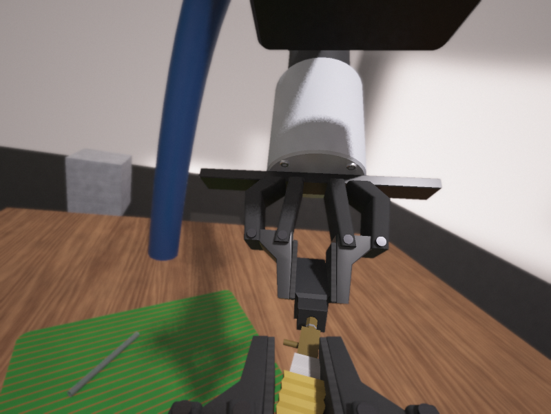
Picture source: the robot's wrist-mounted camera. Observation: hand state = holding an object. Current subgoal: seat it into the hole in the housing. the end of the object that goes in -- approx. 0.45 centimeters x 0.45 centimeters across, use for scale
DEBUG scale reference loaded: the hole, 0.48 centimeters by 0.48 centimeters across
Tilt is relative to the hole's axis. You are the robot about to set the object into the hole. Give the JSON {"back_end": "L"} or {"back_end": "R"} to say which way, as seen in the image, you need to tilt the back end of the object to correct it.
{"back_end": "R"}

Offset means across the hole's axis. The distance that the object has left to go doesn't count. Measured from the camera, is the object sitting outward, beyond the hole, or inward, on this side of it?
Inward

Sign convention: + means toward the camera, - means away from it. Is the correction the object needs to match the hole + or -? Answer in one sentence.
The correction is -.

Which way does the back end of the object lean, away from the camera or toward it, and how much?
Away from the camera, 4.3 degrees.

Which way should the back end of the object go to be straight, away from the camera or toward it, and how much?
Toward the camera, 4.3 degrees.

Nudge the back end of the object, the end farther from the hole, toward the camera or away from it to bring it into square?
Toward the camera
